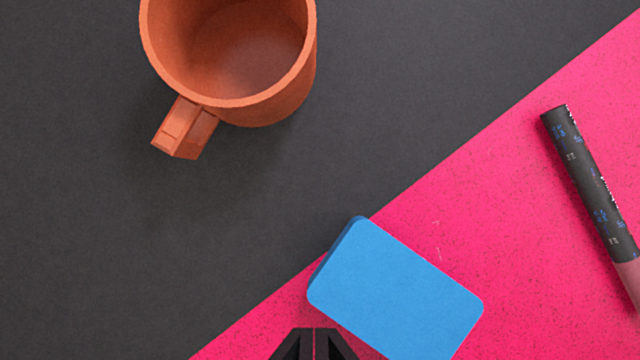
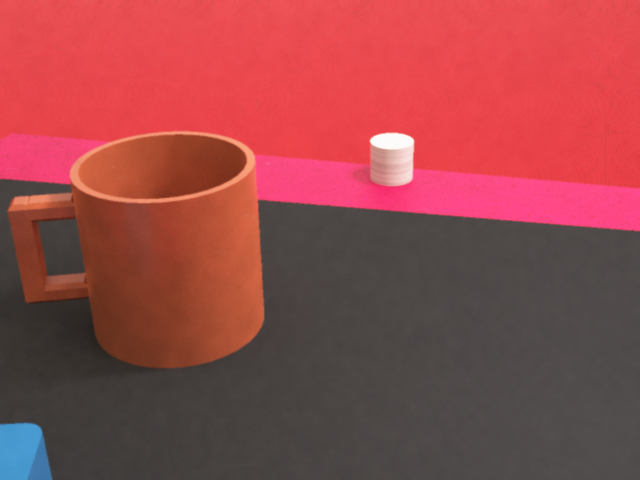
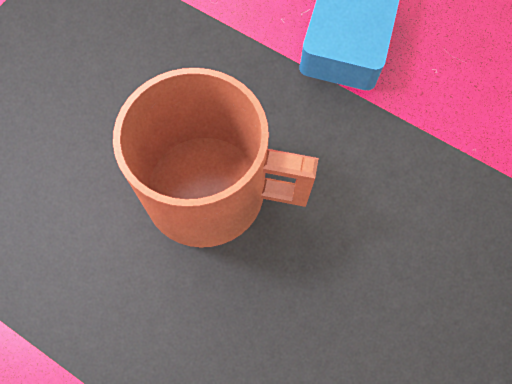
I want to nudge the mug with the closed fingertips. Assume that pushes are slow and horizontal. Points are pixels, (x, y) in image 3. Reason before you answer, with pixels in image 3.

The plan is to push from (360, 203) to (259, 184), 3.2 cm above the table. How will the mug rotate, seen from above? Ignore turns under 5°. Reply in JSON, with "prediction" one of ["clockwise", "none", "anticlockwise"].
Center of mass: (209, 171)
Looking along the push, its line passes 0.1 cm left of the center of mass.
That leaves almost no lever to turn it.
Answer: {"prediction": "none"}
